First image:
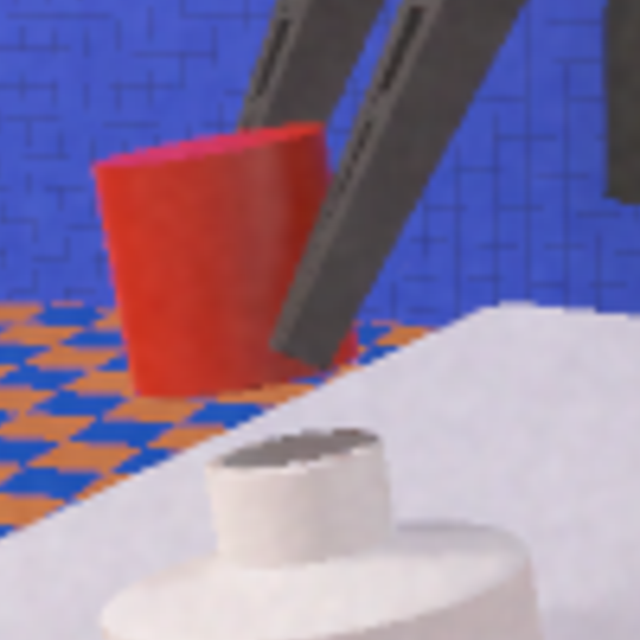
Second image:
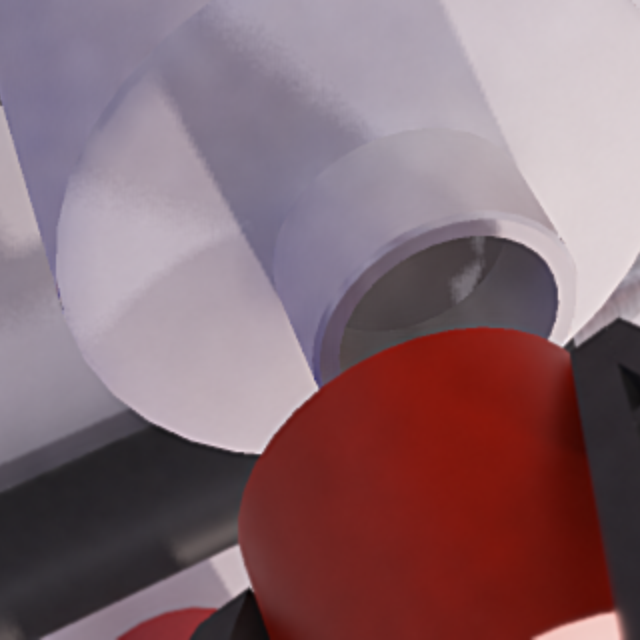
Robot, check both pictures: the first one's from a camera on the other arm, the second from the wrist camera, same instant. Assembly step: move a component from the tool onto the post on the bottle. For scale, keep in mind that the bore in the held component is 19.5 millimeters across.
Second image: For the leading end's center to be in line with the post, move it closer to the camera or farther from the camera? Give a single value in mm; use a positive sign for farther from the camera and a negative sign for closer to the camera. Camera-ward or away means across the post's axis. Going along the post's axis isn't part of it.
-3
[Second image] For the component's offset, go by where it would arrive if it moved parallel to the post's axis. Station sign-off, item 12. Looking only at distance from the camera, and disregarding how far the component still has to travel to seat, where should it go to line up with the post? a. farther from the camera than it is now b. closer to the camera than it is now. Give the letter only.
b
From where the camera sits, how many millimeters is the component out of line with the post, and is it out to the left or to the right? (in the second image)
6 mm, to the left
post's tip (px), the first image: (292, 450)
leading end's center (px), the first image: (246, 373)
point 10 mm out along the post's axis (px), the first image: (277, 356)
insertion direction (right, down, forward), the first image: [0.16, 0.95, 0.26]
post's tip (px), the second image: (451, 330)
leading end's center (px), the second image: (426, 477)
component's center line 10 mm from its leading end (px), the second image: (479, 592)
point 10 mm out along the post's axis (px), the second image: (503, 430)
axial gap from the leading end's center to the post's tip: 8 mm
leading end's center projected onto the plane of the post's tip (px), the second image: (387, 395)
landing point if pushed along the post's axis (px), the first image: (259, 447)
